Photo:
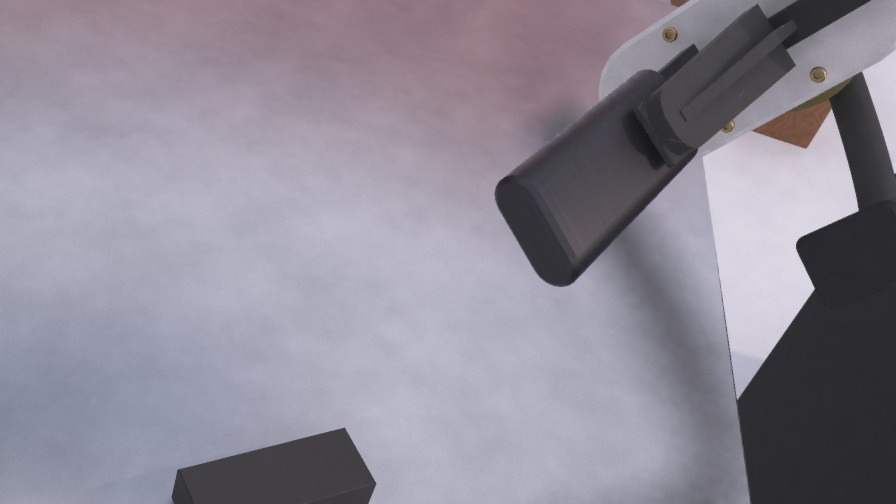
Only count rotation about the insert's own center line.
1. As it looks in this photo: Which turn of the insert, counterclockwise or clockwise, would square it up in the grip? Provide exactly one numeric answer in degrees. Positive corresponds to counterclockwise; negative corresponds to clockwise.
4.7

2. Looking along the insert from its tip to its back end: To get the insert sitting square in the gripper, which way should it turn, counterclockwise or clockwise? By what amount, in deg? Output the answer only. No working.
4.7 degrees counterclockwise

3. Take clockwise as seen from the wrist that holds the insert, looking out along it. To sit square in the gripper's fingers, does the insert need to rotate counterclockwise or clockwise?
Clockwise
